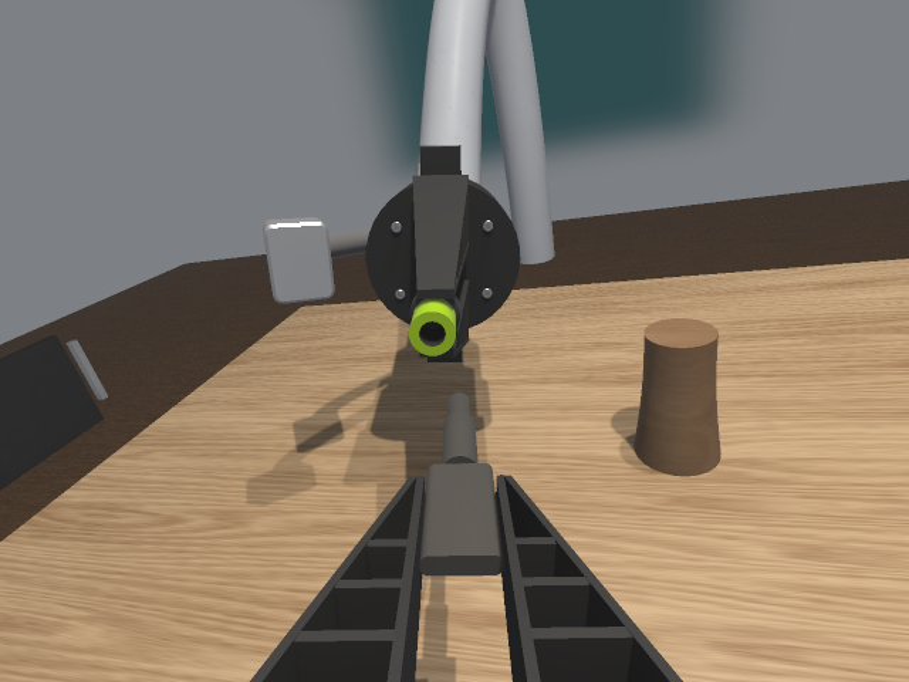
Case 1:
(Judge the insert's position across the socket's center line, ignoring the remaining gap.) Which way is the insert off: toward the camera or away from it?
Away from the camera, 21.2 mm.

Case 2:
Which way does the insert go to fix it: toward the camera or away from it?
Toward the camera, 21.2 mm.

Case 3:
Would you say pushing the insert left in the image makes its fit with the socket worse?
No

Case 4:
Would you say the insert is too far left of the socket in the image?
No

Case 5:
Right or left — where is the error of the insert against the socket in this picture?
Right
